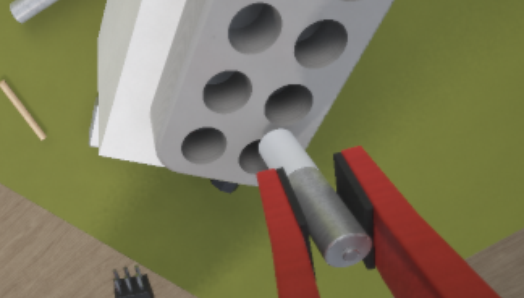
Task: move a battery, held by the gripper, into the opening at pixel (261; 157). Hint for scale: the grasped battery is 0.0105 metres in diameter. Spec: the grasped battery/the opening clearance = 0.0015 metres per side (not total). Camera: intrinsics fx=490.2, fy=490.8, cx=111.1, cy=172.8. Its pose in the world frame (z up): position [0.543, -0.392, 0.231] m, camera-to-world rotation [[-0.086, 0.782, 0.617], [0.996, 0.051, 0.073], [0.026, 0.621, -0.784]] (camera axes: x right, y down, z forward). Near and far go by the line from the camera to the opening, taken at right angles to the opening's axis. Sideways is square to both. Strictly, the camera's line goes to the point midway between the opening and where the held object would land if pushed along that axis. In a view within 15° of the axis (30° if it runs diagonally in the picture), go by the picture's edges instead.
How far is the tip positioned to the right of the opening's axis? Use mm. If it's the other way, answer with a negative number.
5.4
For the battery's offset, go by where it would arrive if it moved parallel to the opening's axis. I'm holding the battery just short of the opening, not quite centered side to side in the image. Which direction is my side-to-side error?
Rightward.
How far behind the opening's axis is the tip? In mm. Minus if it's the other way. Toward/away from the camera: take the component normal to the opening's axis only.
-3.8
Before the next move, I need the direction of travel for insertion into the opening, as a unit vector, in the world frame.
[0.00, 0.00, -1.00]
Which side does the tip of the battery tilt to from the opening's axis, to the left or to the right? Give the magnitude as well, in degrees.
Left, 4°
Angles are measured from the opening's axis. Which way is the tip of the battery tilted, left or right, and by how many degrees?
Left, 4 degrees
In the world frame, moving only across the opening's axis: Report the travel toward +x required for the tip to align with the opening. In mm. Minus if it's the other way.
6.2
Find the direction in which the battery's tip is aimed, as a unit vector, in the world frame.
[0.05, -0.06, -1.00]
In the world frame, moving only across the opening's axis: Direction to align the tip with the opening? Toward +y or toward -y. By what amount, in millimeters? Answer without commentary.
-y, 2.2 mm
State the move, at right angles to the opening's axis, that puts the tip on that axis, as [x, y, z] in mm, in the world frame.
[6.2, -2.2, 0.0]
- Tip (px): (275, 143)
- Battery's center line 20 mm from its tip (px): (303, 185)
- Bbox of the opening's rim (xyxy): [238, 138, 283, 174]
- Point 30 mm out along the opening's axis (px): (292, 227)
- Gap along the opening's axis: 1.8 mm
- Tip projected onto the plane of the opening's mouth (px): (274, 140)
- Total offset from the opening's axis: 6.6 mm
